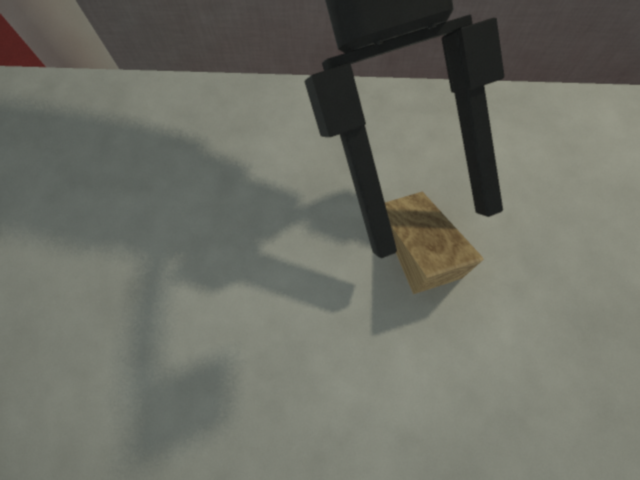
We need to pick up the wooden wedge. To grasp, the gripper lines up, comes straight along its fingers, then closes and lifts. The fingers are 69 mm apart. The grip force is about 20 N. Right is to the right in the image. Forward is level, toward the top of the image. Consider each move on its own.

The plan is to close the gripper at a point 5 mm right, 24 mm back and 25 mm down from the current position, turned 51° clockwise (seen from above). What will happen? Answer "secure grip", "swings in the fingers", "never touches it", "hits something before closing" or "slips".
hits something before closing

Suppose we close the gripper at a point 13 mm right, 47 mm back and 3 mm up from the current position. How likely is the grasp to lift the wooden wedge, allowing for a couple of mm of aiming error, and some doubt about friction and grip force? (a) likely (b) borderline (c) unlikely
c

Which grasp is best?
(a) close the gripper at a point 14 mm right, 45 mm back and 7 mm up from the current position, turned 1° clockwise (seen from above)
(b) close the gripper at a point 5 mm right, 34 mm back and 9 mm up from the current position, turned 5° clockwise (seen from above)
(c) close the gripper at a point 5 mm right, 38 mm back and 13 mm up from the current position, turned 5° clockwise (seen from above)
(b)

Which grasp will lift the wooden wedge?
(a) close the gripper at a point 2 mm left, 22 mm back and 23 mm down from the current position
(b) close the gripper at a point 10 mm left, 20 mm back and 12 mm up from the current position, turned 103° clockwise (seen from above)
(a)

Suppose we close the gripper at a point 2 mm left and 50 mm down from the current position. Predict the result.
A finger hits the table on the way in.

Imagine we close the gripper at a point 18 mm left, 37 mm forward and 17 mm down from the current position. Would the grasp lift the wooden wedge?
No
